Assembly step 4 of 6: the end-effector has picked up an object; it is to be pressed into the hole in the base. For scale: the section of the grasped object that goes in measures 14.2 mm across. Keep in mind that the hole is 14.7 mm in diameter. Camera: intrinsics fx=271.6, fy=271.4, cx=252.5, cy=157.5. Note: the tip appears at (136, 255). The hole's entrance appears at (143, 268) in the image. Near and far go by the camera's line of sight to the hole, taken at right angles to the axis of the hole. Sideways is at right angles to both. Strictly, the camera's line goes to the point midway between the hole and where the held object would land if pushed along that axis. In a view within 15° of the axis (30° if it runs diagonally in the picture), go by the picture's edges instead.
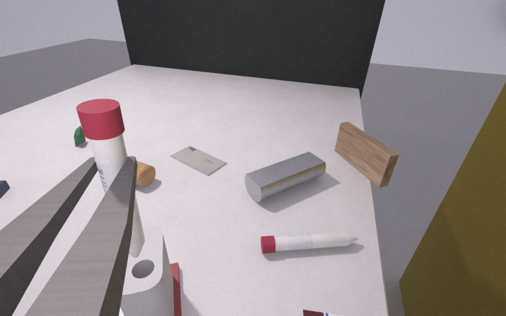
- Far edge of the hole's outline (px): (140, 260)
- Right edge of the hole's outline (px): (153, 263)
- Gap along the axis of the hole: 18.4 mm
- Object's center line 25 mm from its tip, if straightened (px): (127, 228)
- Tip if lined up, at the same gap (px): (137, 251)
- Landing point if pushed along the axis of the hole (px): (141, 272)
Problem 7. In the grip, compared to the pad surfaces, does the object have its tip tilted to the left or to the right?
Left
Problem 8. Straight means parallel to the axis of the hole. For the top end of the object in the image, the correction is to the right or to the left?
left
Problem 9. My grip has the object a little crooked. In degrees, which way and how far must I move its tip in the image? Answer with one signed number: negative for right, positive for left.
-2°
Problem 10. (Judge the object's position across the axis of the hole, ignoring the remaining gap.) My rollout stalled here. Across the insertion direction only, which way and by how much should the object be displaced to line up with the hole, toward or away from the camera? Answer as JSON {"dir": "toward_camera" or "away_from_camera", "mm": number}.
{"dir": "away_from_camera", "mm": 2.9}
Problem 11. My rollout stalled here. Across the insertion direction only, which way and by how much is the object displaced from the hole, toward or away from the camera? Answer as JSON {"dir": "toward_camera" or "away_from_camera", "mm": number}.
{"dir": "toward_camera", "mm": 2.9}
